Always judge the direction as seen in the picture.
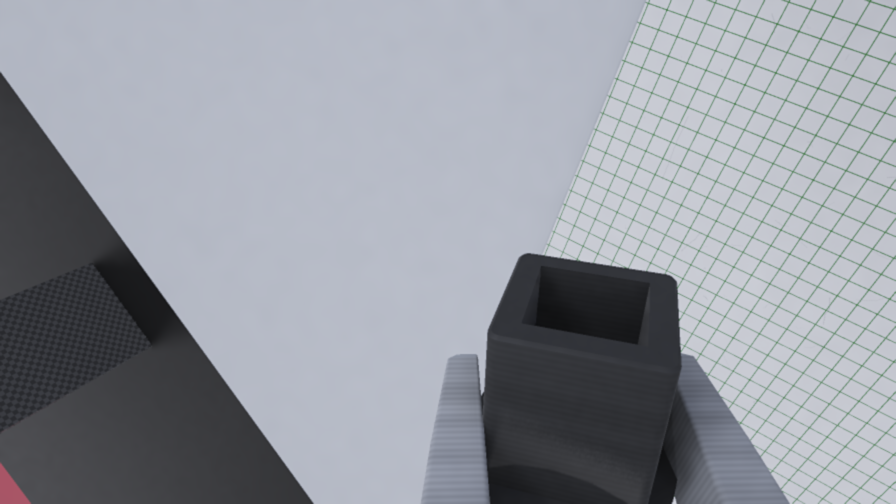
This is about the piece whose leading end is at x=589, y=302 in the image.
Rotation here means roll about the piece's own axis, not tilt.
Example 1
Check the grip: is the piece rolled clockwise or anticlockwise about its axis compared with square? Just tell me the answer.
Clockwise
